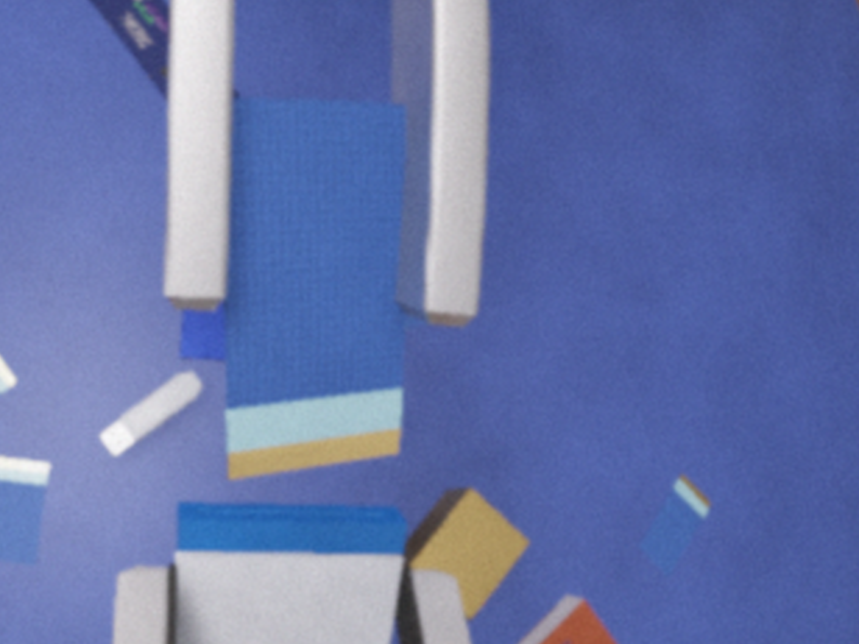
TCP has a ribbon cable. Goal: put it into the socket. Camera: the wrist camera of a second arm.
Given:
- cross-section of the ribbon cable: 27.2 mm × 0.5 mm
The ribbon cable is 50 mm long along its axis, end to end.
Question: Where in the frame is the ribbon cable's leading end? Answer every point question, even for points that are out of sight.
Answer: [317, 465]
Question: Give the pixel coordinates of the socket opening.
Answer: [292, 512]
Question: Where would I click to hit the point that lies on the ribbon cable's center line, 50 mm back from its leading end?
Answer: [315, 103]
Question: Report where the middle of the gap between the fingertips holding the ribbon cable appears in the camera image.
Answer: [312, 309]
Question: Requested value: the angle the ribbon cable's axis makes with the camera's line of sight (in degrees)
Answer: 68°
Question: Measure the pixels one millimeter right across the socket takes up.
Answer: 6.7
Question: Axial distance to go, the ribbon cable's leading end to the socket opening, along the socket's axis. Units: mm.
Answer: 8.1 mm
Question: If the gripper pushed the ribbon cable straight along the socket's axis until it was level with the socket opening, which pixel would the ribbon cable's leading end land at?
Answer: [312, 518]
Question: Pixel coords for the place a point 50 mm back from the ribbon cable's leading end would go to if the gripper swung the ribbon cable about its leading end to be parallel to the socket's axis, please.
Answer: [333, 107]
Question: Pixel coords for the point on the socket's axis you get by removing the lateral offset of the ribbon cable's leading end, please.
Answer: [296, 460]
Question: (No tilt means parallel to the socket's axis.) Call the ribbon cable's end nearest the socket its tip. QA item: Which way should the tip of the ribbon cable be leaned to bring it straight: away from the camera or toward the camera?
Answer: The tip should be leaned 5° toward the camera.
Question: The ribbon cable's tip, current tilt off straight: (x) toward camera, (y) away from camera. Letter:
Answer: y
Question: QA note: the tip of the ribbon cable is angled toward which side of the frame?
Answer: Right
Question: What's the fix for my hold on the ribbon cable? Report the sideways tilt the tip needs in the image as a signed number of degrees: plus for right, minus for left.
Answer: -3°
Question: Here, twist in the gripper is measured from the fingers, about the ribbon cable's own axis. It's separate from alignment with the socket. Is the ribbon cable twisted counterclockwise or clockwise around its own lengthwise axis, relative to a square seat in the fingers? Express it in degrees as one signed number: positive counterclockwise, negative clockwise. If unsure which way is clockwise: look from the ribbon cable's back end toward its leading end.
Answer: 17
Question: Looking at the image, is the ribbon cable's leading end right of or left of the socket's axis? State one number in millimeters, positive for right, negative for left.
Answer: 3.1
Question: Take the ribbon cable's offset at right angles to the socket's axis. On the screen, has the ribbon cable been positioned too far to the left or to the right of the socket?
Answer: It has been positioned too far to the right.
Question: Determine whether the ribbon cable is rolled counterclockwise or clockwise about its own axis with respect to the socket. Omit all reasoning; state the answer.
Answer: counterclockwise
